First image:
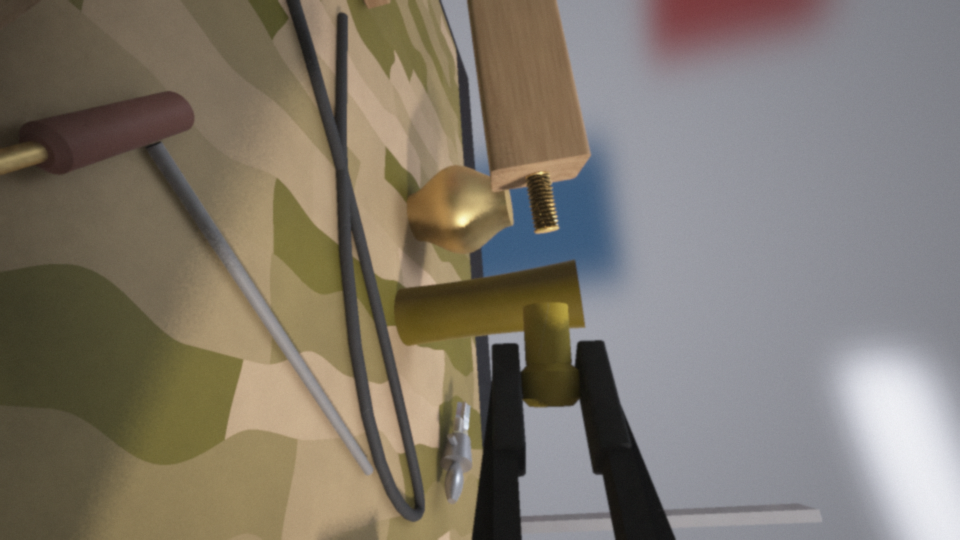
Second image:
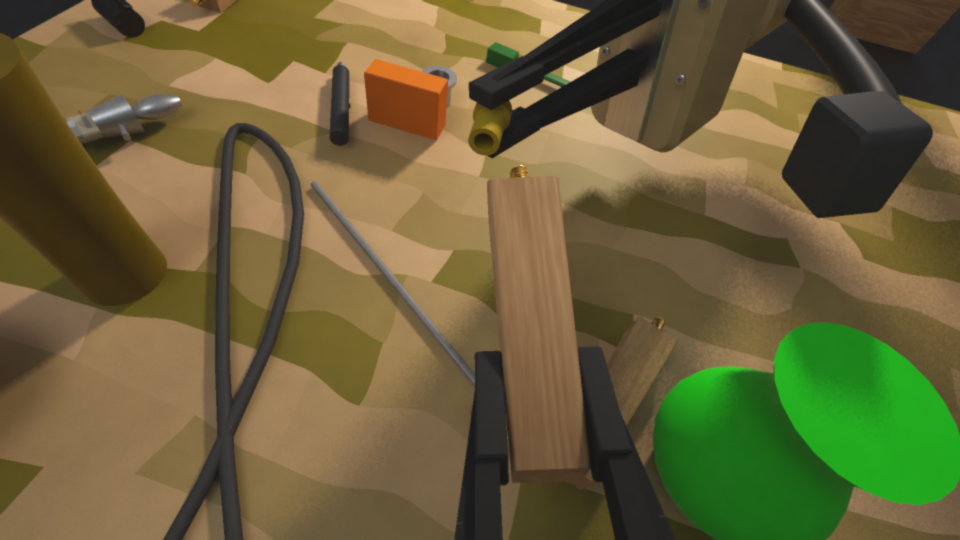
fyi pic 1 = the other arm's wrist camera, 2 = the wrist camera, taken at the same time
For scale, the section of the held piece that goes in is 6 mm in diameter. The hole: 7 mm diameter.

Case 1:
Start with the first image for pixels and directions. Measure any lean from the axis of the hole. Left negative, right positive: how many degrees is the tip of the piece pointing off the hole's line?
6°
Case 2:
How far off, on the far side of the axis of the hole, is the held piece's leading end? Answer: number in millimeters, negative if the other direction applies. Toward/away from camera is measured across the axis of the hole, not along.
-14.2
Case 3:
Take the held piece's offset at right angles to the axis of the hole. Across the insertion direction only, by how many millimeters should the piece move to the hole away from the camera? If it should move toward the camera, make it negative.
+14.2 mm
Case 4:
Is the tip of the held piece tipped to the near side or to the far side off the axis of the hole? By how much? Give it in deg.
Far side, 12°
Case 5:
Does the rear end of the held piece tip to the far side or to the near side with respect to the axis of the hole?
Near side
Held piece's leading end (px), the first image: [546, 230]
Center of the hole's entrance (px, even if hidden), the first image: [544, 306]
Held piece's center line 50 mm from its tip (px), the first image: [510, 21]
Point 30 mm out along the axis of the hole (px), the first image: [537, 195]
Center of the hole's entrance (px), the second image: [483, 142]
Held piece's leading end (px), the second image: [518, 171]
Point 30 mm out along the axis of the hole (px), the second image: [466, 197]
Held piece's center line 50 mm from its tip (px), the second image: [531, 305]
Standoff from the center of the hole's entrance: 15.0 mm
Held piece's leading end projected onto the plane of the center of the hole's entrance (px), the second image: [524, 144]
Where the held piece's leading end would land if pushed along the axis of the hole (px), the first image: [551, 295]
